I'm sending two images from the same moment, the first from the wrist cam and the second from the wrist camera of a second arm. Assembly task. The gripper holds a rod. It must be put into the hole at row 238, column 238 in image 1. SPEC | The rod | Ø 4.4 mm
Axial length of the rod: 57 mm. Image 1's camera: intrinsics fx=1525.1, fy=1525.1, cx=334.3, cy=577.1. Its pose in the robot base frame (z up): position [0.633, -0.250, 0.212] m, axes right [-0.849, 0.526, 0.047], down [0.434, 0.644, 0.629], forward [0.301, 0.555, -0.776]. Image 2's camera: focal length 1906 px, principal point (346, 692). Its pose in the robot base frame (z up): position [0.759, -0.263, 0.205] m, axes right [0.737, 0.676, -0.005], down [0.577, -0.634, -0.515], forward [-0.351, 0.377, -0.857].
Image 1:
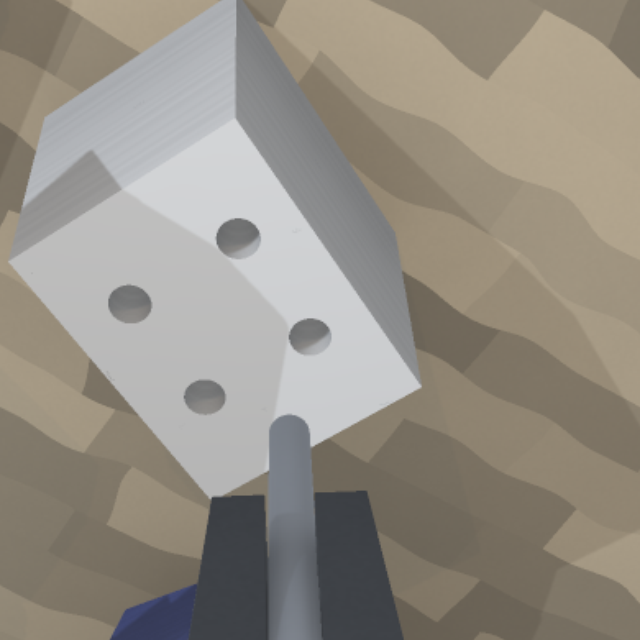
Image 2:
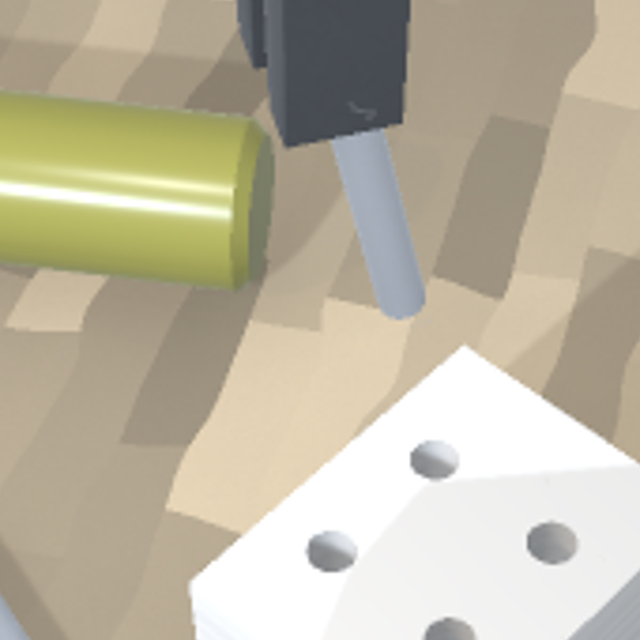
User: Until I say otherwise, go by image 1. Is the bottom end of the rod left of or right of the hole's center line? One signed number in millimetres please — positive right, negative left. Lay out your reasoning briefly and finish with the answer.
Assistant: Tip at (289, 431), hole at (238, 238)
Gap along the axis ≈ 28.9 mm
Pushed straight in, it lands at (283, 301)
Its miss has a component of 43.9 px right
Scale that way ≈ 8.22 px/mm
Offset = 43.9 / 8.22 = 5.3 mm
Final answer: 5.3
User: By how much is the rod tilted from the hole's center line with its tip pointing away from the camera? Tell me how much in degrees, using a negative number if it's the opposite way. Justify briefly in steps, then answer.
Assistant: If it were straight, the rod would be seen about 34° from end-on
It's seen about 22° from end-on
Its tail end leans 34 - 22 = 12° toward the camera, so its tip points away from the camera
Final answer: 12
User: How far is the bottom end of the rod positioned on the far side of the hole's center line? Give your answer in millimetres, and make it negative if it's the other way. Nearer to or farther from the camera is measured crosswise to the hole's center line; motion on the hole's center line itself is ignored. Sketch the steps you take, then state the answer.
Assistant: Image 1: tip at (289, 431), hole at (238, 238)
Image 2: tip at (403, 303), hole at (331, 551)
Let g be the gap along the axis, d the offset away from image 1's camera, and s the offset to the right in image 1
s ≈ 5.3 mm
In image 1 it looks 20.4 mm out along the axis: 0.45 g + 0.89 d - 0.03 s = 20.4
In image 2 it looks 7.0 mm across the axis (right is positive): 0.97 d - 0.24 s = 7.0
Solving: g = 28.8 mm, d = 8.5 mm
Final answer: 8.5
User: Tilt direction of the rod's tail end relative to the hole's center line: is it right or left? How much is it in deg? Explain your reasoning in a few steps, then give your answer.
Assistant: Tip at (289, 431)
30 mm back along its center line: (292, 554)
If it were straight, that would be at (296, 609)
The difference has a component of 3.7 px left
At about 10.81 px/mm, that's 3.7 / 10.81 = 0.3 mm
Its tail end leans asin(0.3 / 30) = 1° that way, so its tip points right
Final answer: Left, 1°
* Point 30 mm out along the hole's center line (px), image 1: (237, 370)
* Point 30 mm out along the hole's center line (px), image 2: (327, 357)
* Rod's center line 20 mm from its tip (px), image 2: (362, 152)
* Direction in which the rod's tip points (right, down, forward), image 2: [0.20, 0.45, 0.87]
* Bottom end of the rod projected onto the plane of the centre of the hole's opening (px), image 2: (397, 493)
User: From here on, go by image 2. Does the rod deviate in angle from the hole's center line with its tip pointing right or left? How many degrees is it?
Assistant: Right, 11°
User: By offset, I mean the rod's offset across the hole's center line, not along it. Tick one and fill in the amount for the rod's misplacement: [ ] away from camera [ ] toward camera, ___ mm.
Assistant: Away from camera, 7.4 mm
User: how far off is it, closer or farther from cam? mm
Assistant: farther, 7.4 mm
